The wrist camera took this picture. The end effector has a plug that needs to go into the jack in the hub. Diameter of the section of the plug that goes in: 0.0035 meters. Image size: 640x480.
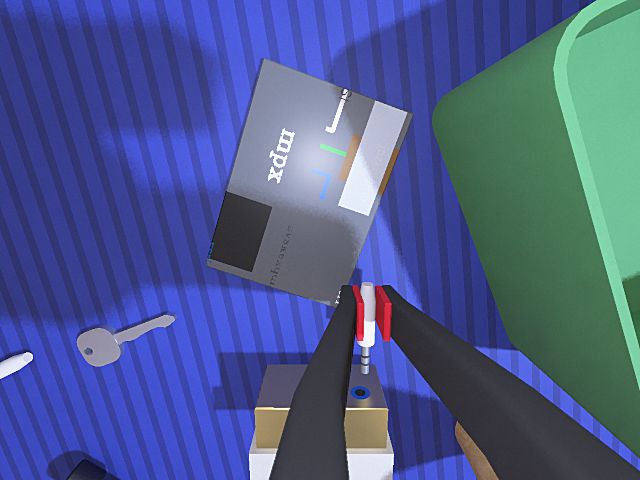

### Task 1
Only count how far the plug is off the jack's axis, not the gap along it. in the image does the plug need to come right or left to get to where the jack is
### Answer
left
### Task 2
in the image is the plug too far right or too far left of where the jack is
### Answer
too far right
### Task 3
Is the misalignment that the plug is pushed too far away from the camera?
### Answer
Yes
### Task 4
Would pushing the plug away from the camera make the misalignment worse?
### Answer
Yes
